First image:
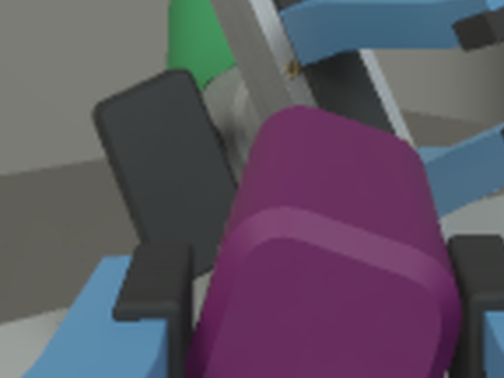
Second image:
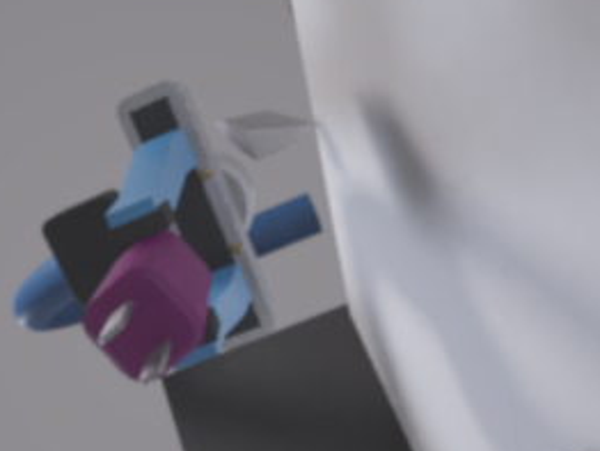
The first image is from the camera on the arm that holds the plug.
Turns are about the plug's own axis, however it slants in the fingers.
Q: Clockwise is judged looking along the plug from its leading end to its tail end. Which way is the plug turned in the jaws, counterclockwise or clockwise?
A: counterclockwise
